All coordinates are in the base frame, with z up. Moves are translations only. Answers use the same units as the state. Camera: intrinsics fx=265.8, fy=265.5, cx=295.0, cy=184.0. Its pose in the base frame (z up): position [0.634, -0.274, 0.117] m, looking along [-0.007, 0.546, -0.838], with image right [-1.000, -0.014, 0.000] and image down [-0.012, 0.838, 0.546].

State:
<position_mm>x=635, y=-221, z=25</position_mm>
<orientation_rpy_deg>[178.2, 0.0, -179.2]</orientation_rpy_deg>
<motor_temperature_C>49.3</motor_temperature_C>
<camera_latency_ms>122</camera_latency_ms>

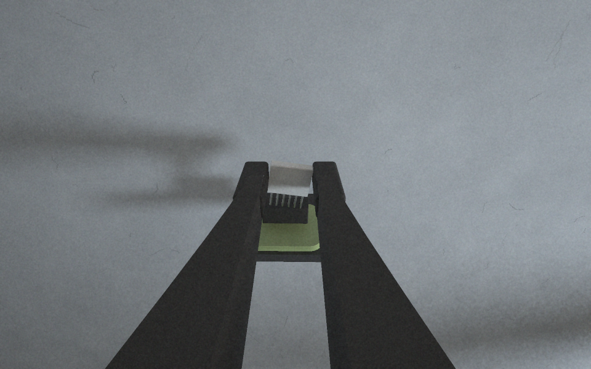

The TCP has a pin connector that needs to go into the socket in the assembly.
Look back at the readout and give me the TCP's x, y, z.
x=635, y=-221, z=25
